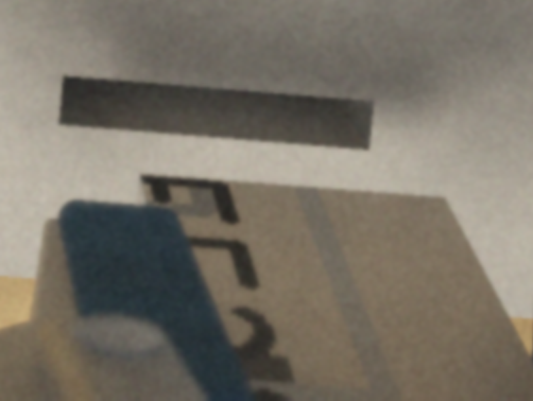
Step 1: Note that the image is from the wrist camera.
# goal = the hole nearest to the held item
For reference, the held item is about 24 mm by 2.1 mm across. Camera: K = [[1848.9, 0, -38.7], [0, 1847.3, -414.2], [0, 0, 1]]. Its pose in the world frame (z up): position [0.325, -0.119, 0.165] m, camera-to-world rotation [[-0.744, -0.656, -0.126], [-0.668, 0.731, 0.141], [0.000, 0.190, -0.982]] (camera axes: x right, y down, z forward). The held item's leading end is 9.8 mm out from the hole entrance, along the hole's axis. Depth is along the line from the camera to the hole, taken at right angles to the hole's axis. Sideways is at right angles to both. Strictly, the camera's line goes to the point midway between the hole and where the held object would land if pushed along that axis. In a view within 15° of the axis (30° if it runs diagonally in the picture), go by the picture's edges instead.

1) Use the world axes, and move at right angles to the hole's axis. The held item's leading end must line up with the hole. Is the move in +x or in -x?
+x

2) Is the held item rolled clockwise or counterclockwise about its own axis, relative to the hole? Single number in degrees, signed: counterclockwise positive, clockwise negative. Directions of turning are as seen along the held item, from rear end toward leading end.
0

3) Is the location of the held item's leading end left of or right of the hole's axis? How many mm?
right, 2.5 mm

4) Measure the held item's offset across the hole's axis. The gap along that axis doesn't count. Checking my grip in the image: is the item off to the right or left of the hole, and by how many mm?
Right, 2.5 mm

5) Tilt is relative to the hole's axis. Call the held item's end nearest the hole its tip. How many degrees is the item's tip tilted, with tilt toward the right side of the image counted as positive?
3°

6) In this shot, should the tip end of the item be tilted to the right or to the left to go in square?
It should be tilted to the left.

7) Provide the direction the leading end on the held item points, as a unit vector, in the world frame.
[0.00, 0.02, -1.00]

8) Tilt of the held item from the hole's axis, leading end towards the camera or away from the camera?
towards

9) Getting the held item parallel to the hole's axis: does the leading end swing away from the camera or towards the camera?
away

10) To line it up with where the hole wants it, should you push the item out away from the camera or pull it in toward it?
Pull in

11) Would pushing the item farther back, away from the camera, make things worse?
Yes

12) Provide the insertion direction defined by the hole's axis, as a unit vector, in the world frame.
[-0.09, 0.12, -0.99]
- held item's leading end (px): (290, 196)
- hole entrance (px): (216, 113)
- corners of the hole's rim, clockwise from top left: (62, 75), (374, 101), (369, 150), (58, 125)
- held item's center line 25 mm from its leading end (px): (362, 388)
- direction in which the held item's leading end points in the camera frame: [-0.01, -0.17, 0.98]
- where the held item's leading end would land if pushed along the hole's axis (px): (268, 152)
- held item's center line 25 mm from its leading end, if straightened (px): (364, 341)
